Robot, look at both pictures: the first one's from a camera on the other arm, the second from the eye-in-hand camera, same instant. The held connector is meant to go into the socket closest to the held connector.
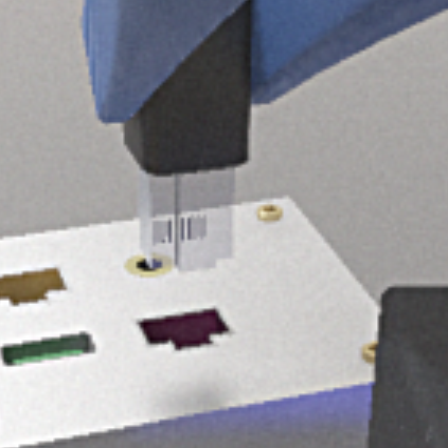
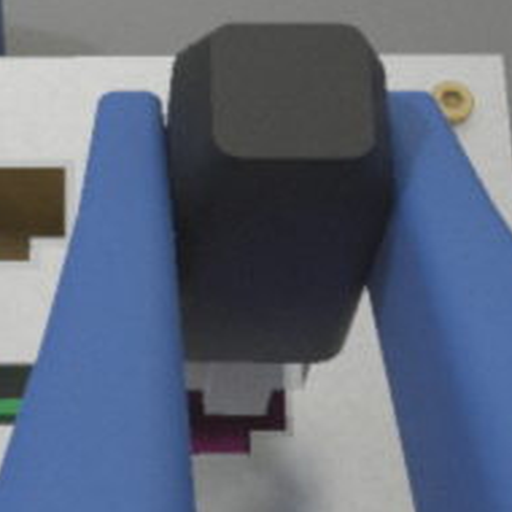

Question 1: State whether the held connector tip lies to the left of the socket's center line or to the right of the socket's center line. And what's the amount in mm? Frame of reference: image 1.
Right, 1 mm
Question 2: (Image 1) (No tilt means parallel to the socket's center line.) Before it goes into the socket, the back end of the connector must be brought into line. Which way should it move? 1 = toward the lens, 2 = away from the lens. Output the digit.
1
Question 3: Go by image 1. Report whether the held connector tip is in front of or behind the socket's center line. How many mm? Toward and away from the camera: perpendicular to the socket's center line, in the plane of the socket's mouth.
0 mm
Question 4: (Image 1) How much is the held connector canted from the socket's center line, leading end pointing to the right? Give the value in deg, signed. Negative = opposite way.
-0.3
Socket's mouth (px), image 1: (183, 326)
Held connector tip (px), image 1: (186, 254)
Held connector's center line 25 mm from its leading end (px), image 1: (184, 82)
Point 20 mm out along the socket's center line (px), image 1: (181, 203)
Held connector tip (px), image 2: (232, 353)
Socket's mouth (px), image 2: (217, 393)
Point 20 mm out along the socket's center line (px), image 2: (233, 314)
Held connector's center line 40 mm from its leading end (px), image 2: (282, 129)
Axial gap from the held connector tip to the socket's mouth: 12 mm
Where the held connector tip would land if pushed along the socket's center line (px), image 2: (222, 399)
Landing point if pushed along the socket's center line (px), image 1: (187, 328)
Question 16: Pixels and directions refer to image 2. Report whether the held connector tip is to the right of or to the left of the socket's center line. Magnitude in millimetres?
Right, 1 mm
